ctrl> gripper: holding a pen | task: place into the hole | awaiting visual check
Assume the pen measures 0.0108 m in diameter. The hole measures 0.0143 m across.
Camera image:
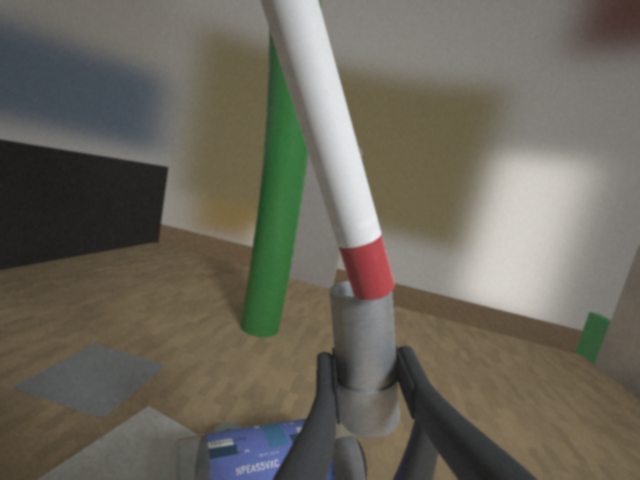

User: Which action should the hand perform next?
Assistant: Swing the pen's back end 11 deg right and 10 deg away from the camera, pivoting on its leading end. Shift the pen 4 mm left and 8 mm away from the camera. Then guide it straight in.
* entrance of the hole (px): (360, 287)
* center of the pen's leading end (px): (374, 291)
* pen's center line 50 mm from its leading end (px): (314, 86)
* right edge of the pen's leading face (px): (391, 287)
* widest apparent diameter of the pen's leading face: 35 px
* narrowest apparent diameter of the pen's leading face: 17 px
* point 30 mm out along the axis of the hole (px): (352, 180)
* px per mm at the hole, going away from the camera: 1.1
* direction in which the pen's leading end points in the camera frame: [0.30, 0.91, 0.27]
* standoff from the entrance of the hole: 1 mm
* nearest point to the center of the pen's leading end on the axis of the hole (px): (359, 283)
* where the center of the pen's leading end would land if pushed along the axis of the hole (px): (374, 296)
